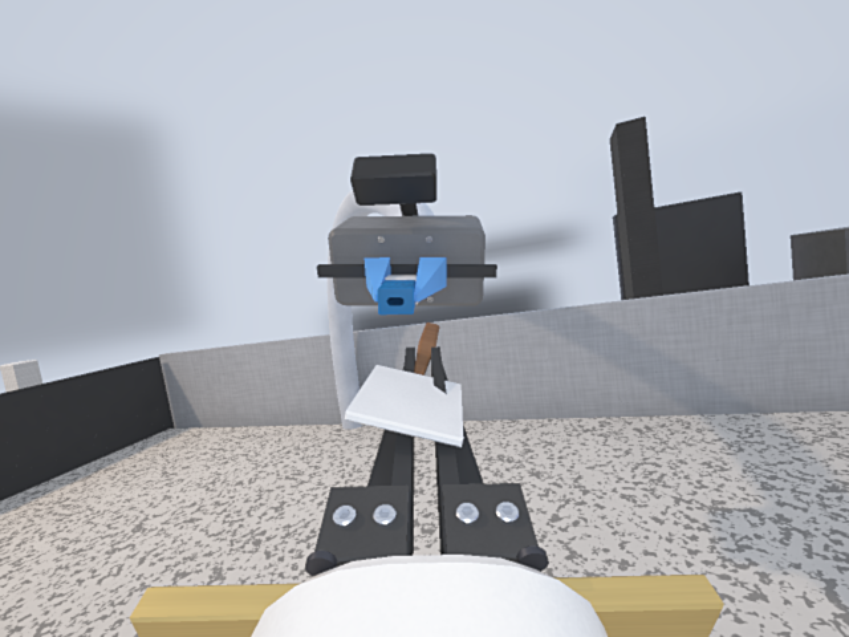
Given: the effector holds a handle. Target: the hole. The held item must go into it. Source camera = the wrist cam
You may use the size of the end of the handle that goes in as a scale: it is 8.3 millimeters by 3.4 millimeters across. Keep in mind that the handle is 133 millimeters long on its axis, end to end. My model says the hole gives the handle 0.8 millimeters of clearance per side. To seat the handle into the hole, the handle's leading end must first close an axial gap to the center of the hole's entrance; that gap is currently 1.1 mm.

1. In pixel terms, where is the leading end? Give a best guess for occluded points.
x=432, y=325
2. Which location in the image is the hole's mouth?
x=395, y=301
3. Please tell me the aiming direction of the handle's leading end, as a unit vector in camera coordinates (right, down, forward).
[0.08, -0.18, 0.98]
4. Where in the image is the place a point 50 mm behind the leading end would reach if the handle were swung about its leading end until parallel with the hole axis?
x=432, y=351
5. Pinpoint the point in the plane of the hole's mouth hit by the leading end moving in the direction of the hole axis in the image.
x=432, y=324
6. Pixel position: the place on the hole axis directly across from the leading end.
x=395, y=301
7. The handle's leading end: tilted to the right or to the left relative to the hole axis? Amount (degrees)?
Right, 3 deg
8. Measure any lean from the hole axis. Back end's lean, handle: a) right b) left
b
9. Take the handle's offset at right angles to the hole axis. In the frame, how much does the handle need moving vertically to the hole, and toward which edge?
13.6 mm, toward the top edge
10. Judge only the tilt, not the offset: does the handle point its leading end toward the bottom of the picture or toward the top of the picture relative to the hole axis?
Down
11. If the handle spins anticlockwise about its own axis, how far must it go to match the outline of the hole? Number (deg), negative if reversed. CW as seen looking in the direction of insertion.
13
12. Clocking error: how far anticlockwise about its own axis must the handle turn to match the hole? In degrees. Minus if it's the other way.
13
